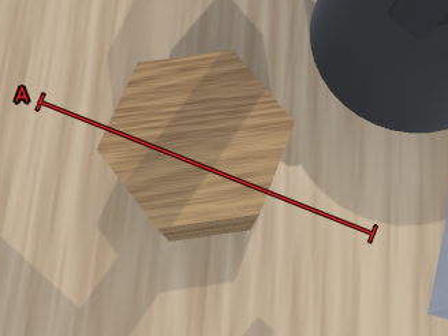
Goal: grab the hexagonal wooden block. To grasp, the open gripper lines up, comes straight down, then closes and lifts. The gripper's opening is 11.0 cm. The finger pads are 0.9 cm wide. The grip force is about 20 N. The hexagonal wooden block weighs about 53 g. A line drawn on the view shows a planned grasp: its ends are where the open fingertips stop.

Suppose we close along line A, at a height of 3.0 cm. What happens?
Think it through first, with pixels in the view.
Open fingertips: (40, 101) and (372, 233)
Way in: clear.
The fingers overlap it by 1.0 cm from their tips.
Width at the pads: 5.0 cm
Once gripped, the pads press on it head-on.
Weight: about 53 g
Center of mass: (198, 153), 0.6 cm horizontally from the middle of where it's gripped
The pads can hold that.
Answer: It's held firmly, and lifts cleanly.
